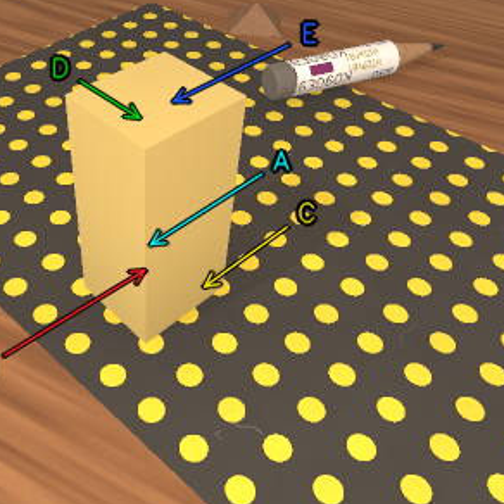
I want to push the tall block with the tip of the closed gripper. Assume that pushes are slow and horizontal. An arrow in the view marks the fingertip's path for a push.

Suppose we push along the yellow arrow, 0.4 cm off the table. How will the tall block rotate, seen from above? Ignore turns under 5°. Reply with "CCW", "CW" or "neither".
CW
